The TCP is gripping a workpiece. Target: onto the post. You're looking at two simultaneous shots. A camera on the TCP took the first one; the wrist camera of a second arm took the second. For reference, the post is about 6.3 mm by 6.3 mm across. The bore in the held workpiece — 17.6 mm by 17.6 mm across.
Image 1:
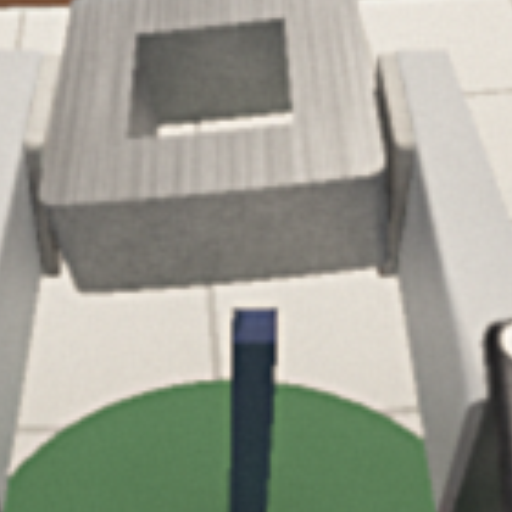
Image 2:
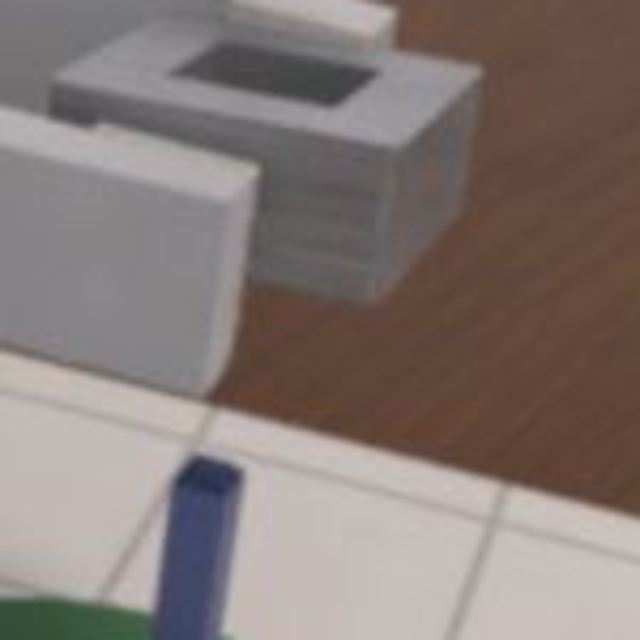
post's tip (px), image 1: [254, 318]
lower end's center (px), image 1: [228, 171]
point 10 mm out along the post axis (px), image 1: [256, 270]
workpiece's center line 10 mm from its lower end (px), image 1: [216, 112]
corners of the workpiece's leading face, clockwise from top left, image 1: [97, 88], [359, 59], [392, 268], [72, 297]
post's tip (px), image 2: [210, 465]
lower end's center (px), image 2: [257, 221]
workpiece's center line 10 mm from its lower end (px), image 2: [269, 127]
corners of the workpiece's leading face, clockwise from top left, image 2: [33, 233], [158, 148], [464, 211], [375, 308]
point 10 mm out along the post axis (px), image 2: [222, 385]
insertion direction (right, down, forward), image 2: [-0.11, 0.84, 0.53]
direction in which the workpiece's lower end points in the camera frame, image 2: [-0.10, 0.92, 0.39]
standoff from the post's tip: 27.9 mm
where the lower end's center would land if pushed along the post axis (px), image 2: [223, 449]
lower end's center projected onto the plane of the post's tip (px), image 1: [227, 317]
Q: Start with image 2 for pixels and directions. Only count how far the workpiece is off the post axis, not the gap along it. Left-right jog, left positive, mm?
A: 1.1 mm
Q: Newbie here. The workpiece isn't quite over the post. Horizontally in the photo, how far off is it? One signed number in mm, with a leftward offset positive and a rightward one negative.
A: -1.1 mm
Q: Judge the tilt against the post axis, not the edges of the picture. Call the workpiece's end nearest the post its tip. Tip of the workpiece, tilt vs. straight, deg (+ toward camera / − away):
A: 9°
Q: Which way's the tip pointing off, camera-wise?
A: Toward the camera.
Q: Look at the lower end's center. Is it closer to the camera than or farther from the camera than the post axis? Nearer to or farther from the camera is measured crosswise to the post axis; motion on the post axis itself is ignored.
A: farther
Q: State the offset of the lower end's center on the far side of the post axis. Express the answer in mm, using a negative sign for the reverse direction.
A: 3.5
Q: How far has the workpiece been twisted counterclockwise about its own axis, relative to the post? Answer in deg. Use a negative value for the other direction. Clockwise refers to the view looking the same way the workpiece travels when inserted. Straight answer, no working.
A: 1
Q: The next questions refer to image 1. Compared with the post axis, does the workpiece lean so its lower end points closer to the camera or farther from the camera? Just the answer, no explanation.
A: farther
